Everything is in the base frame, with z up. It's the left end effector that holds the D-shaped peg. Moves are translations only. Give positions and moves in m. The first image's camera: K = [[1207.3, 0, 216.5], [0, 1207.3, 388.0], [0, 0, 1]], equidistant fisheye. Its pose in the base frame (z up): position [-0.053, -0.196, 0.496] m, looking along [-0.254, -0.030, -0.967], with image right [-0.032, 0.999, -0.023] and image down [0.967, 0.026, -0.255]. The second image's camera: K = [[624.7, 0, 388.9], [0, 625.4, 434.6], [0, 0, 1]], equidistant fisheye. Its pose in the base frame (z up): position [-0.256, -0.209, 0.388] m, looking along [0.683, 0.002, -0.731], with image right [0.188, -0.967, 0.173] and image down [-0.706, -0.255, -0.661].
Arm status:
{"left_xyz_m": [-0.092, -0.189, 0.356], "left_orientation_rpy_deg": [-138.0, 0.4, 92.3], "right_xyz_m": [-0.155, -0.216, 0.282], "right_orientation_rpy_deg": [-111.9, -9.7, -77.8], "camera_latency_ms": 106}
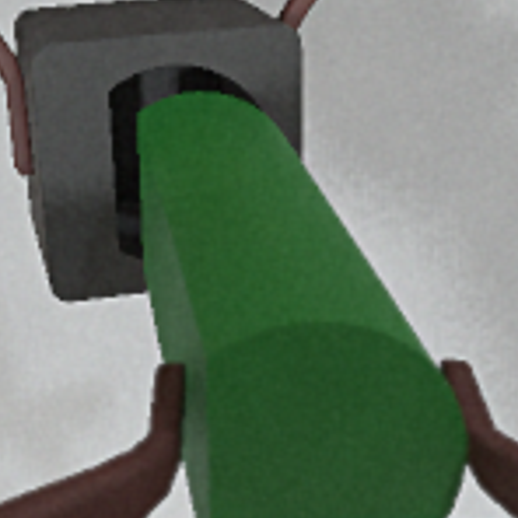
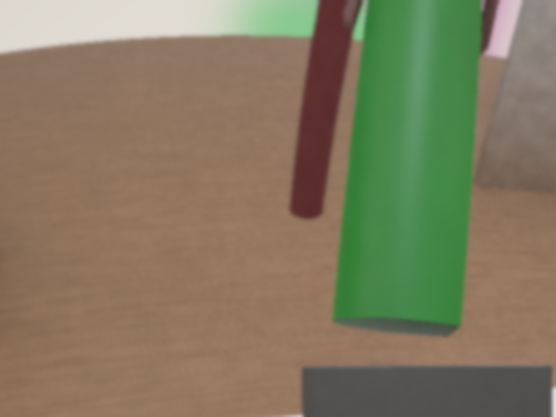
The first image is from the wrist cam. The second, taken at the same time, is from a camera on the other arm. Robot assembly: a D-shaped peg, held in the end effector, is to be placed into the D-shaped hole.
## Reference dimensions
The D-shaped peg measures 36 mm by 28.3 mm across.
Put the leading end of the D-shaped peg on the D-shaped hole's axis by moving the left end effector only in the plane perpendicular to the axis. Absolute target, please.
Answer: [-0.093, -0.191, 0.358]
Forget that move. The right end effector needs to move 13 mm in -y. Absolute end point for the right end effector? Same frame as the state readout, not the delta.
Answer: [-0.155, -0.229, 0.282]
